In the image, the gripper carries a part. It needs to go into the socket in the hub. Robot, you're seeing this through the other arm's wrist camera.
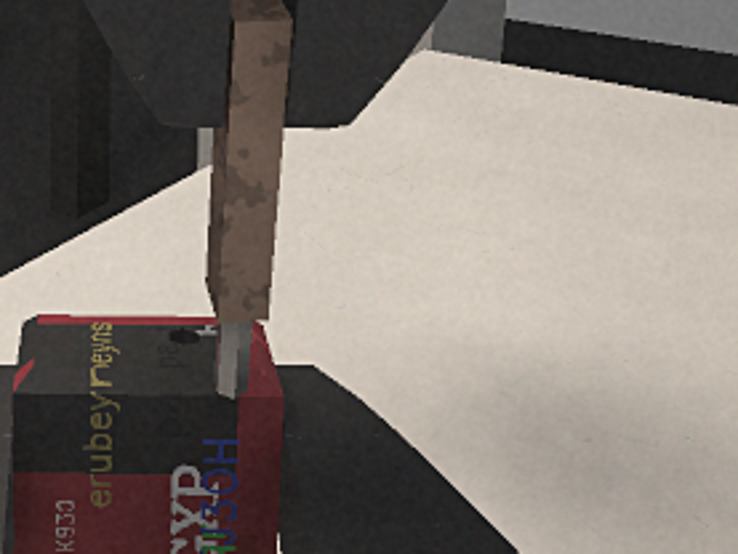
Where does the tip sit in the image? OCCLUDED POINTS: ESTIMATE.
(230, 387)
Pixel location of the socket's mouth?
(184, 336)
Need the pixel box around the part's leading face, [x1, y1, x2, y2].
[216, 376, 244, 397]
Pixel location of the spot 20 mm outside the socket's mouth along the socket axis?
(188, 183)
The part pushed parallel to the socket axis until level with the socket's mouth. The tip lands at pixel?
(229, 408)
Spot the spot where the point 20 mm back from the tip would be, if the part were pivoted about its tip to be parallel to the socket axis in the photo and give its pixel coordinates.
(236, 215)
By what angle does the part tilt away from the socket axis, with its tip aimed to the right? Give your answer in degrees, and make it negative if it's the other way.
-1
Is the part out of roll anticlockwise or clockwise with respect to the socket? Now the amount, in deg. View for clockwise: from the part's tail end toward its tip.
Hard to tell from this view: somewhere between 16 degrees clockwise and 19 degrees anticlockwise. I'd look again from closer, or from another side.
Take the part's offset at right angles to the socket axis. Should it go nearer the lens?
No
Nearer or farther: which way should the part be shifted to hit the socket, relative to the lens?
Farther
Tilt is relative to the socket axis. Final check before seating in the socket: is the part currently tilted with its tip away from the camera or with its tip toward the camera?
It is tilted with its tip 13° away from the camera.
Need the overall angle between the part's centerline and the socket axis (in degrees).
13 degrees
